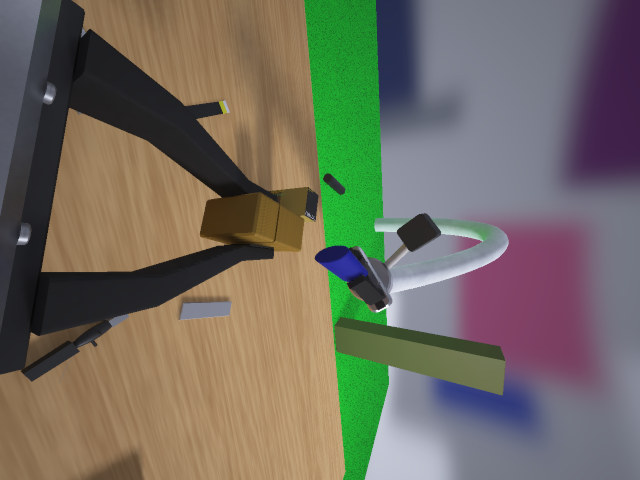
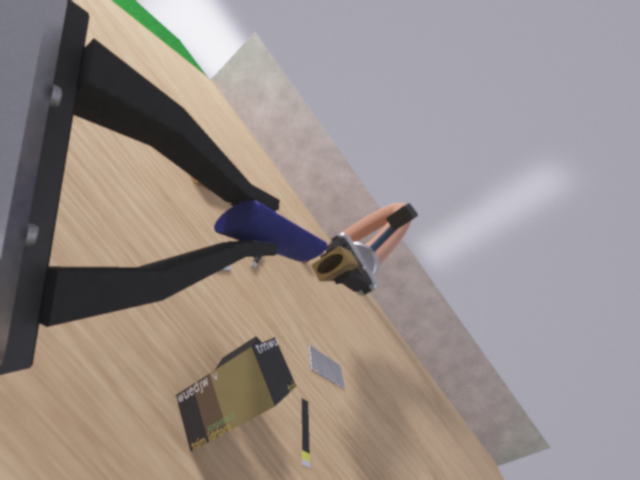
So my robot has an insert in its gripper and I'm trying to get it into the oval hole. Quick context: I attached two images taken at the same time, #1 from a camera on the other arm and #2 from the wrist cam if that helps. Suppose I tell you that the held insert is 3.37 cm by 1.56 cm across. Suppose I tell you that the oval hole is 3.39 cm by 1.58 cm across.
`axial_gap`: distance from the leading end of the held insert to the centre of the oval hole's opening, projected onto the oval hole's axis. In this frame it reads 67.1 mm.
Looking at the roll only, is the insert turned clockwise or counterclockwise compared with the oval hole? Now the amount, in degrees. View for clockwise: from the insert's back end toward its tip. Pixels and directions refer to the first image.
15° clockwise
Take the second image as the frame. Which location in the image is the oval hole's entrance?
(329, 263)
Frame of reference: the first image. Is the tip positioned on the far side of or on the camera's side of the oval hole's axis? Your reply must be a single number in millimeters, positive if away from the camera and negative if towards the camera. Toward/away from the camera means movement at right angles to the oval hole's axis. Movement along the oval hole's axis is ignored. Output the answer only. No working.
-8.8
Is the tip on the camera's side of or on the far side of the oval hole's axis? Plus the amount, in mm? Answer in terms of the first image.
8.8 mm to the camera's side
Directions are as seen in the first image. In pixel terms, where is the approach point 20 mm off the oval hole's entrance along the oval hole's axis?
(294, 242)
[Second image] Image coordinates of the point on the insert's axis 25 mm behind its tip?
(292, 243)
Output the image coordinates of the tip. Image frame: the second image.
(310, 251)
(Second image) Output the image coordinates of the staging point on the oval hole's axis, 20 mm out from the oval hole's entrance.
(322, 262)
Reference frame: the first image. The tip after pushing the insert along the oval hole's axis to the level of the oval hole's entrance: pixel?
(289, 235)
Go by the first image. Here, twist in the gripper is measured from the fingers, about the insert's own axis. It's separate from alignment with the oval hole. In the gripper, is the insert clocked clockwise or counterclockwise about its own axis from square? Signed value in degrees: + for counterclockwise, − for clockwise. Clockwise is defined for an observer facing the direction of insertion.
18
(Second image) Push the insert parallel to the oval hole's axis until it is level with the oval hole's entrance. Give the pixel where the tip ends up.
(336, 259)
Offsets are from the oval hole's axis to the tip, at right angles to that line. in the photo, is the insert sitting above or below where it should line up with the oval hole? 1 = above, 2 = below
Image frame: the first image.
1
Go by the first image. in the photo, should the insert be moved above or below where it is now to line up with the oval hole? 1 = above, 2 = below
2
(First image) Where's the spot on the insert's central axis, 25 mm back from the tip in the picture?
(340, 262)
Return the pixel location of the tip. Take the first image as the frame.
(331, 253)
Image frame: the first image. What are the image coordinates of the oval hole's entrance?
(277, 235)
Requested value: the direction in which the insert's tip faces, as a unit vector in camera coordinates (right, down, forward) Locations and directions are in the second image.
[0.48, 0.28, 0.83]
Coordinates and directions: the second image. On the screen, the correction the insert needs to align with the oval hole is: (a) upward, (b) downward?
(b) downward
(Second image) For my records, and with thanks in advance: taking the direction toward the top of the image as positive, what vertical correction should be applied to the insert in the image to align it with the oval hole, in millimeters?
-6.7 mm
